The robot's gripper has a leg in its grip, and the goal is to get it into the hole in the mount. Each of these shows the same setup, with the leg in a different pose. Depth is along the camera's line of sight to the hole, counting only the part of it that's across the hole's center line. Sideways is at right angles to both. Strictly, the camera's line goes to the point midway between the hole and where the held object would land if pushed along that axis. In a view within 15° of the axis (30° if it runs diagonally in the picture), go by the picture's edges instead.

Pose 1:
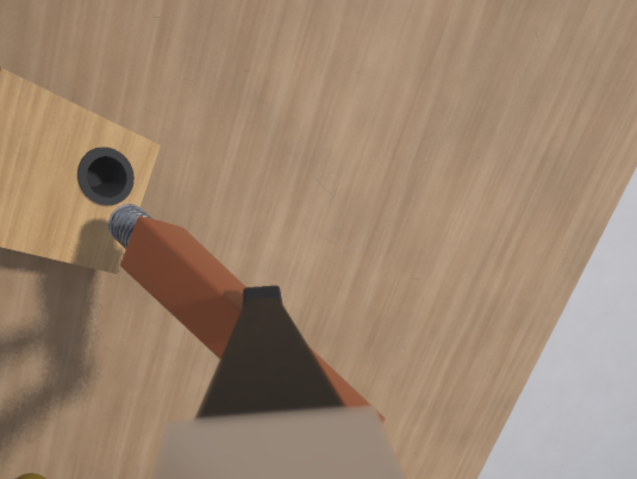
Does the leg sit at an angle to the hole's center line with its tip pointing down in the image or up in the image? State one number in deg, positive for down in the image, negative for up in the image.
-5.9
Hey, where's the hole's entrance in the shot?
(107, 177)
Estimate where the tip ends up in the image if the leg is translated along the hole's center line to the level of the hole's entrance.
(105, 207)
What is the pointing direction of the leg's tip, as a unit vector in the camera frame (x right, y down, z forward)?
[-0.62, -0.56, 0.55]

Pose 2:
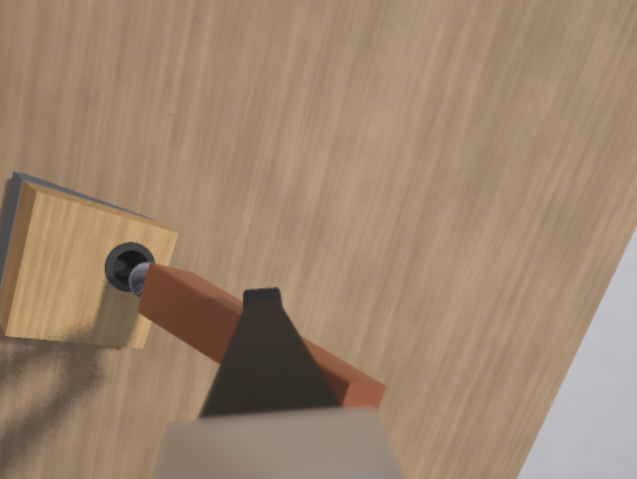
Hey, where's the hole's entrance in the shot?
(131, 268)
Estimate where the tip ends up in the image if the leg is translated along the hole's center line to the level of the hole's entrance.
(131, 267)
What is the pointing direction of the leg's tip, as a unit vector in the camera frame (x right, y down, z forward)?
[-0.59, -0.33, 0.74]

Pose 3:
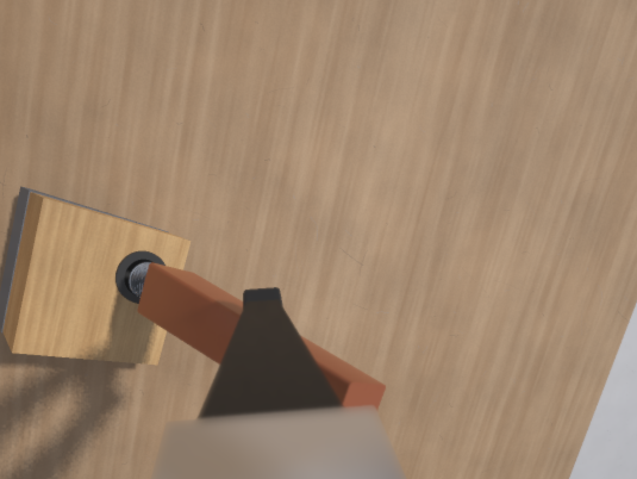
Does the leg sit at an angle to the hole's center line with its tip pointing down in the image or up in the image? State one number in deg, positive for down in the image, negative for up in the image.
0.0
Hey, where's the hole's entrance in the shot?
(143, 278)
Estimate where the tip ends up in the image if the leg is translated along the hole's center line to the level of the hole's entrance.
(143, 278)
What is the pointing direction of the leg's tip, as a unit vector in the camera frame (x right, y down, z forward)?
[-0.59, -0.33, 0.74]

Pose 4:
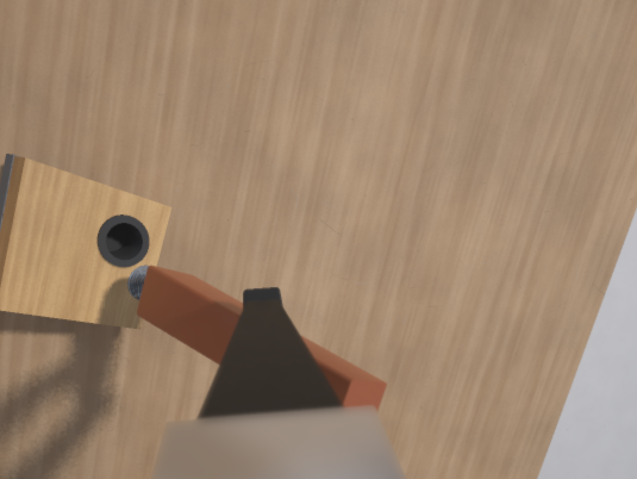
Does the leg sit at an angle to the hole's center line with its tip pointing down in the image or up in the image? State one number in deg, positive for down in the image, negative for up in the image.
+0.9
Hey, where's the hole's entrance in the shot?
(124, 241)
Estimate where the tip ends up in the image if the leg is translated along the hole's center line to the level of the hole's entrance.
(129, 272)
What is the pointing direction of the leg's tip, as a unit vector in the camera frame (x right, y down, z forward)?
[-0.59, -0.31, 0.74]

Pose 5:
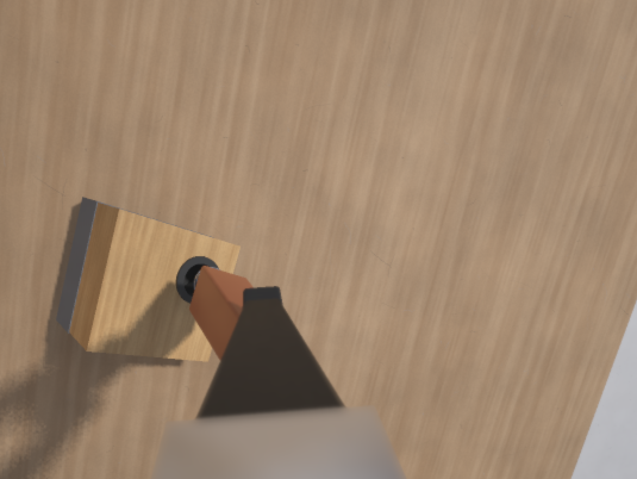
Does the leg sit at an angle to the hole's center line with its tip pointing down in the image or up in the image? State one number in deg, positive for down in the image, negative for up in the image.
-8.2
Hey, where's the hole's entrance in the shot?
(199, 281)
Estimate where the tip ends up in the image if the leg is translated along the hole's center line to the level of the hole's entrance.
(203, 279)
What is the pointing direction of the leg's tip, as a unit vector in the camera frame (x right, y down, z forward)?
[-0.28, -0.34, 0.90]

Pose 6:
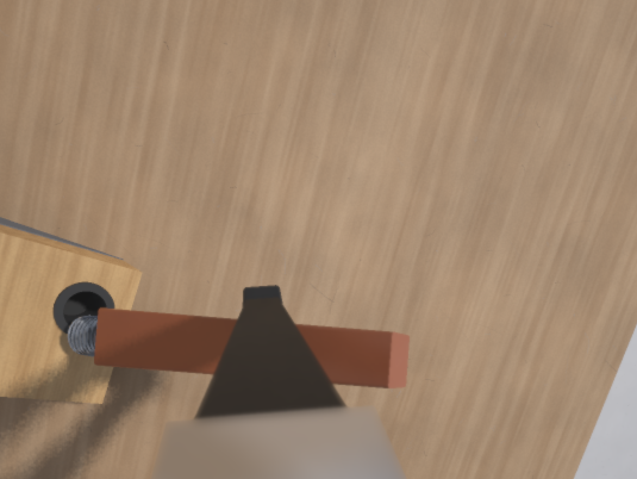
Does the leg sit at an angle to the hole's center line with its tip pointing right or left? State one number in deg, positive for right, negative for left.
-21.6
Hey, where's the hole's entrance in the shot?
(85, 311)
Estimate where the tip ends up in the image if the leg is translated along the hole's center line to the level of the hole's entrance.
(81, 331)
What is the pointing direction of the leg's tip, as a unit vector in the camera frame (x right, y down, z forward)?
[-0.83, -0.05, 0.56]
